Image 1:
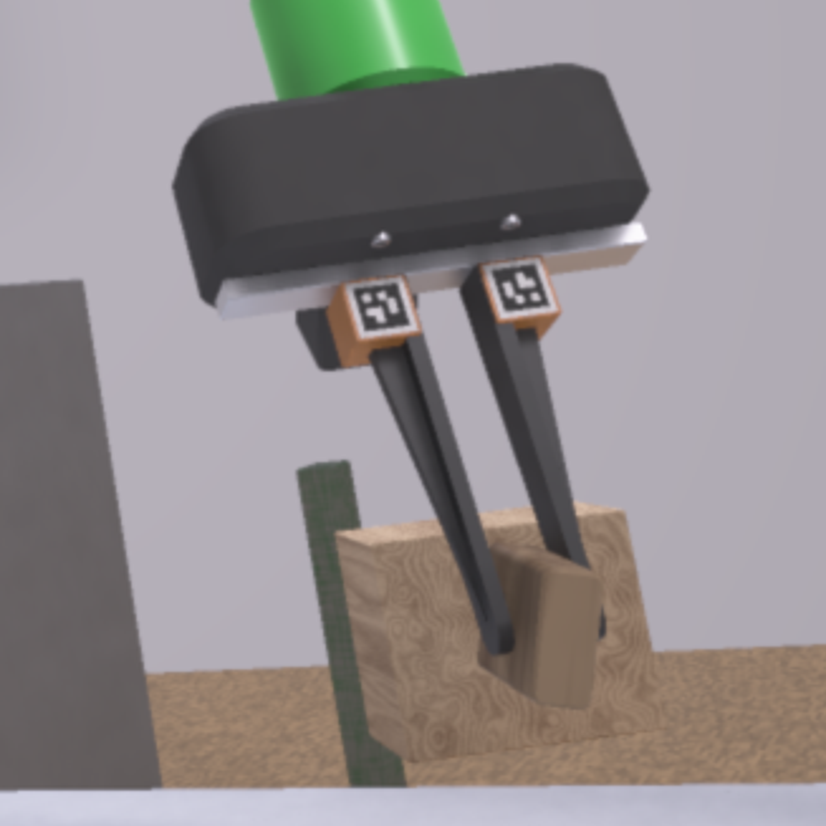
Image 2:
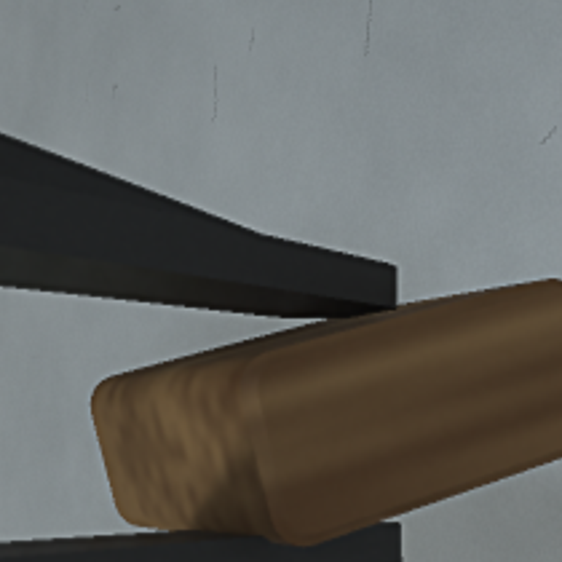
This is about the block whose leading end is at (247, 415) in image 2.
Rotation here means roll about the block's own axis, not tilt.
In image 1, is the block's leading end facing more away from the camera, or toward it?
toward
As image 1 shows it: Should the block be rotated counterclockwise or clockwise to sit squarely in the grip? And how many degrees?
counterclockwise, 15°
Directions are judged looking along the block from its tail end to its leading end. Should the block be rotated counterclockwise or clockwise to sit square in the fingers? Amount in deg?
clockwise, 15°
